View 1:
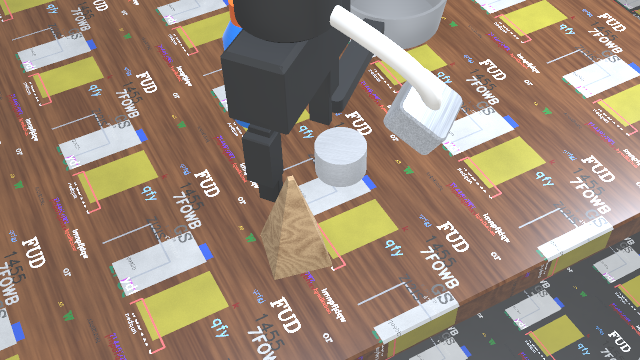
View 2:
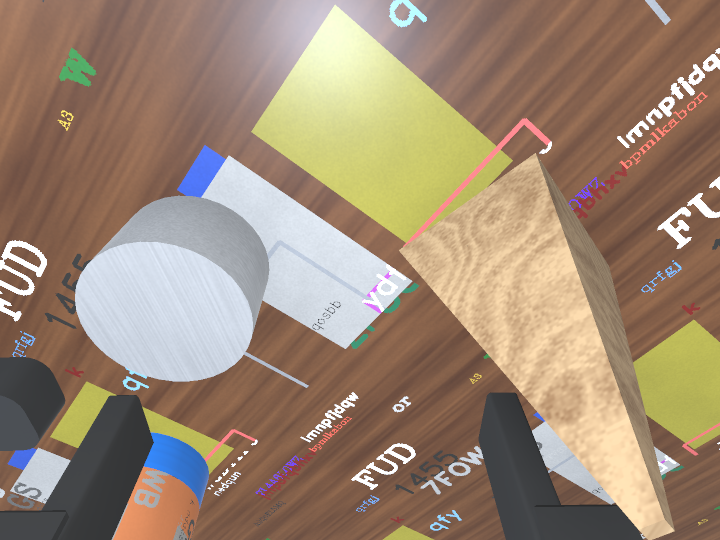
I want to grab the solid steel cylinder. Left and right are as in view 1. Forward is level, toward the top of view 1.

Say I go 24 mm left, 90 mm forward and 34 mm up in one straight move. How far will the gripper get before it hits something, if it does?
All the way
